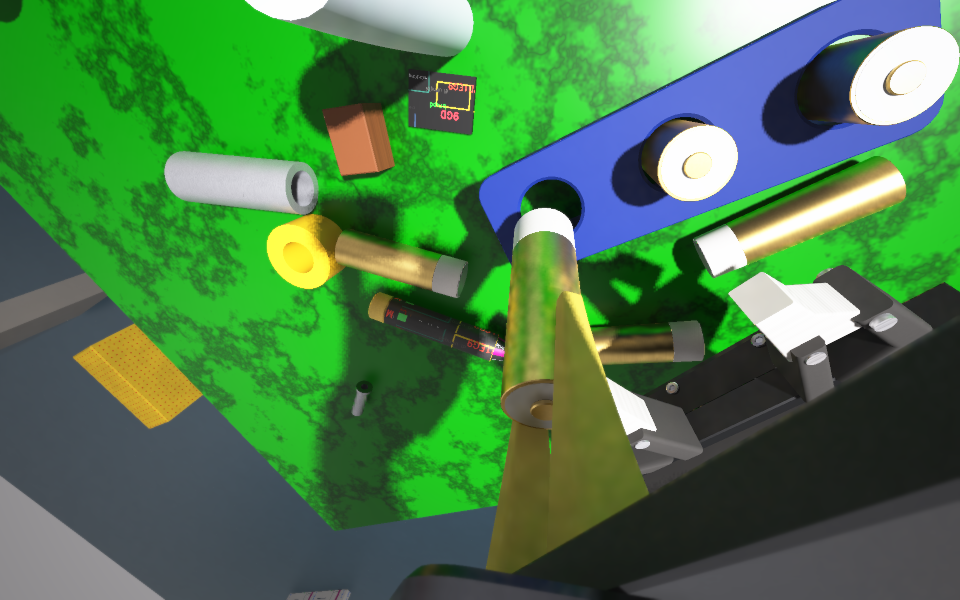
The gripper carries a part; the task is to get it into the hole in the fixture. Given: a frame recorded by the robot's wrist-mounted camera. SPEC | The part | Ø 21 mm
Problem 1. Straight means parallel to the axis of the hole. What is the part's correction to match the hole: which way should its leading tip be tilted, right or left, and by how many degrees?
Right, 8.2 degrees

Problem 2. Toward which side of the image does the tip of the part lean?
Left

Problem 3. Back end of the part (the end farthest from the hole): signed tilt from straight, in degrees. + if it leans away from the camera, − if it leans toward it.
14.8°

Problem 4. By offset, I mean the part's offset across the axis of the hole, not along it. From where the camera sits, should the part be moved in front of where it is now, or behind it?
in front

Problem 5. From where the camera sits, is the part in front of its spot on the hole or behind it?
behind

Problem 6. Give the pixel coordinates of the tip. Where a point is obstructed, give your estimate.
(543,233)

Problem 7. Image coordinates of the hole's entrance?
(550,211)

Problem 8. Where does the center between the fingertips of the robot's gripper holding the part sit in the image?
(548,329)

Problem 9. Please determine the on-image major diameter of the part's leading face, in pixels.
59

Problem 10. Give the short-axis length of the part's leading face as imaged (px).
49

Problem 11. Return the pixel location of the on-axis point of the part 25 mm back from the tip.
(544,278)

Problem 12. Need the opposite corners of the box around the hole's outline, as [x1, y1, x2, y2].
[520, 179, 581, 240]

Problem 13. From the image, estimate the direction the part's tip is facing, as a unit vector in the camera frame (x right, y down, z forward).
[0.09, -0.69, 0.72]

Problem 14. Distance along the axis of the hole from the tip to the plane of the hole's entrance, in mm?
Can't tell exactly when looking along the axis: probably 9 to 25 mm. A side view would settle it.

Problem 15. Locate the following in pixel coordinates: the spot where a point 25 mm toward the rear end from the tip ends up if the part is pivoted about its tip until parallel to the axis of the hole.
(537,258)

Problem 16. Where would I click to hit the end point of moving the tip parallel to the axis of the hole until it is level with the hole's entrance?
(545,223)
